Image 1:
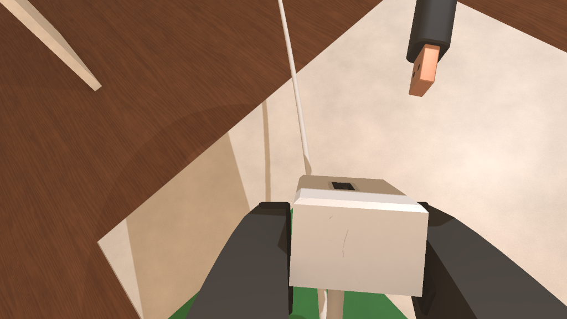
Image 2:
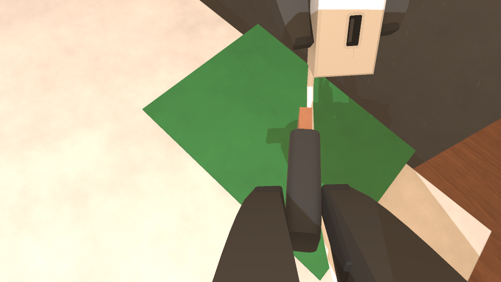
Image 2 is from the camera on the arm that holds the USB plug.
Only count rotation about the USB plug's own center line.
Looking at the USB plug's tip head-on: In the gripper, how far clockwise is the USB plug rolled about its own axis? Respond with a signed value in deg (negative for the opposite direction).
2

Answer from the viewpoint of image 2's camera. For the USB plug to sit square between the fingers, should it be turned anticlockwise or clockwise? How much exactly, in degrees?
Clockwise, 2°
